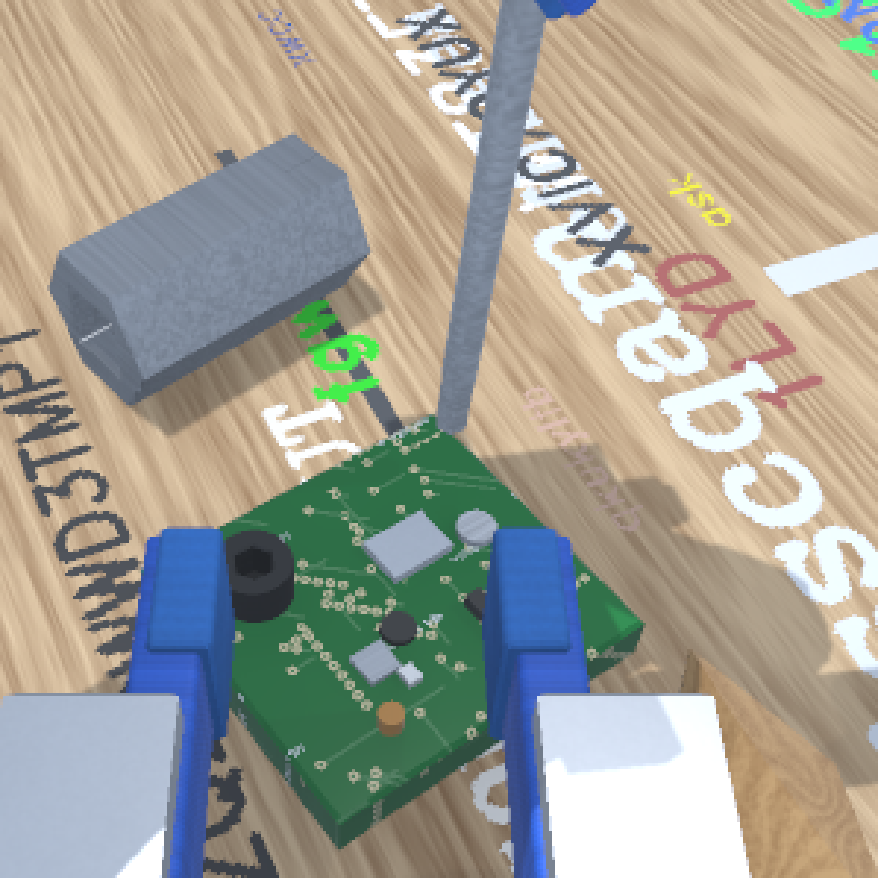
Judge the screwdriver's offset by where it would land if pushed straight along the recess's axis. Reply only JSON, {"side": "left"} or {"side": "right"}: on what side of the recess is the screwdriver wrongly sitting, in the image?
{"side": "right"}
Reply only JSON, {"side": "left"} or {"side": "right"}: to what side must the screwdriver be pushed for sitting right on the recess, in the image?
{"side": "left"}
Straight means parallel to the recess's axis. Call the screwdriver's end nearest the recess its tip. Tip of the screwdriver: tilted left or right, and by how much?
Left by 2°
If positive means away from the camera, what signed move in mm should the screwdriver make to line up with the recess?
-25 mm
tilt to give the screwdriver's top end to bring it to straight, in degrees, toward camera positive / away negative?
-3°
